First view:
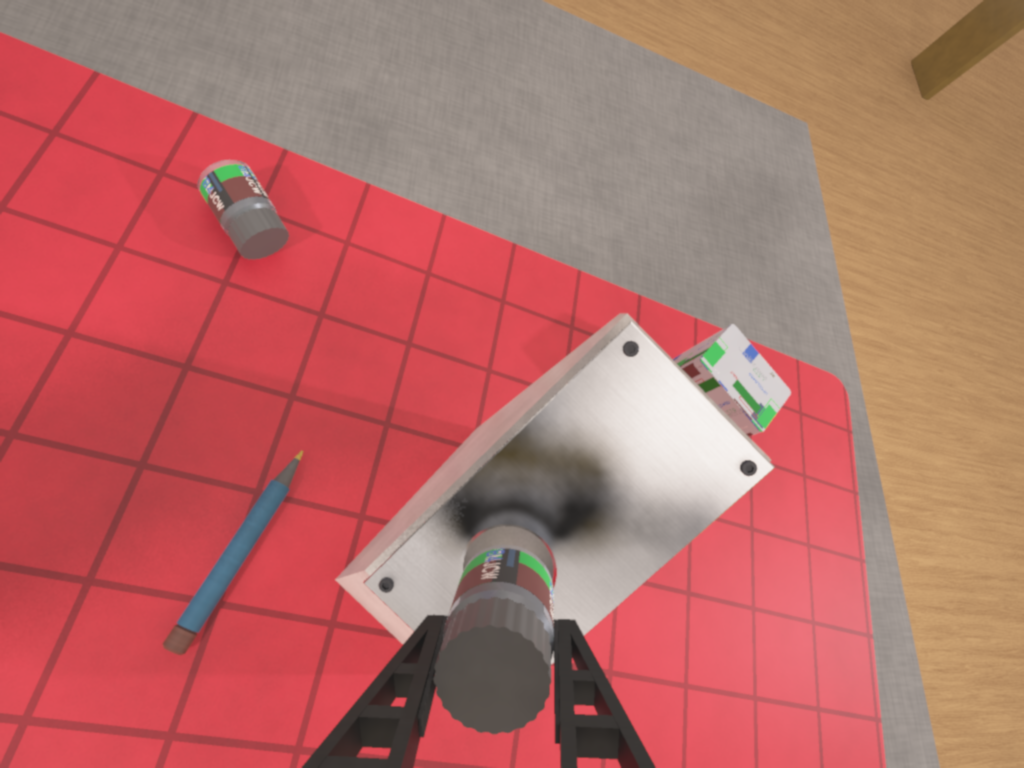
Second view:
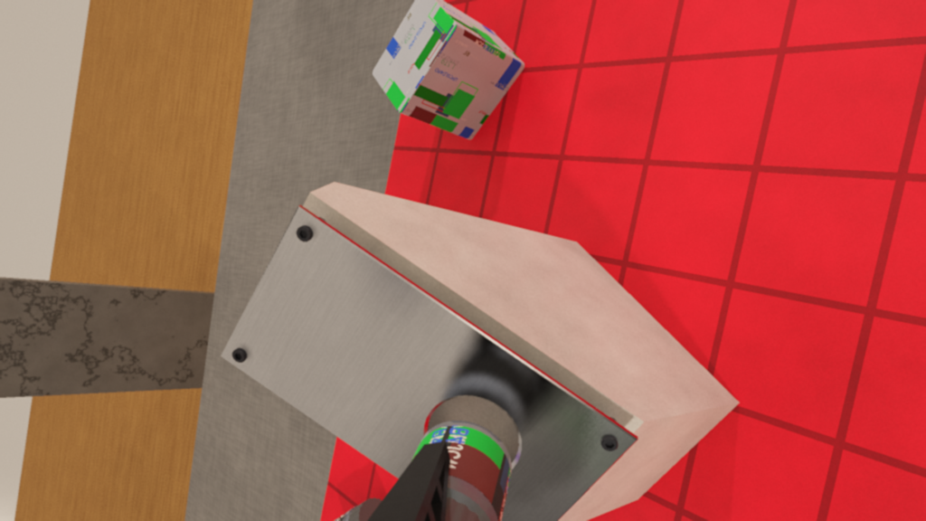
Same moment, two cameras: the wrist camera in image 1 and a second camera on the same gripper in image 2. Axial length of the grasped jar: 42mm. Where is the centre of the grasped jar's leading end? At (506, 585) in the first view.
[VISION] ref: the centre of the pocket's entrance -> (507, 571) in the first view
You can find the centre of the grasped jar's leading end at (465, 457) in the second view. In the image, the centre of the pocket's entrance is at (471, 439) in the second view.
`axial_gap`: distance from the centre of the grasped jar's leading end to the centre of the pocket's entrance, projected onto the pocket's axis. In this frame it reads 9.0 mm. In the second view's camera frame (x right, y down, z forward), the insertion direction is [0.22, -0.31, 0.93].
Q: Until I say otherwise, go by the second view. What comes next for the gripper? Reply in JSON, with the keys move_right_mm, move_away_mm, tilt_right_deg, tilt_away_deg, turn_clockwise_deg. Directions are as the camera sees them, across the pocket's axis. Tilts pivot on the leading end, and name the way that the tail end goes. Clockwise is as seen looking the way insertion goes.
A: {"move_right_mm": 0.0, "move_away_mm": 0.4, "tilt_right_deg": 0, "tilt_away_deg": 0, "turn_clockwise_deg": 0}

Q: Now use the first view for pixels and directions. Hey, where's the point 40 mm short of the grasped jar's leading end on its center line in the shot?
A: (493, 674)

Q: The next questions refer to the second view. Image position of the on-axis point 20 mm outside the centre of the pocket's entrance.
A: (456, 484)

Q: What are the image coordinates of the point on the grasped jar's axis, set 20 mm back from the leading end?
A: (448, 507)

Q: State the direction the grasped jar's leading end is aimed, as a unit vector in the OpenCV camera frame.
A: [0.22, -0.31, 0.93]

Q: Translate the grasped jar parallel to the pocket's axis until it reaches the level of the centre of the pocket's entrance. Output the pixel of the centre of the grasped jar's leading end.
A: (472, 438)

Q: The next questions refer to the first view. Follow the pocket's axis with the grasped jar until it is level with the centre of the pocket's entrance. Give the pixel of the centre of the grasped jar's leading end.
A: (508, 571)
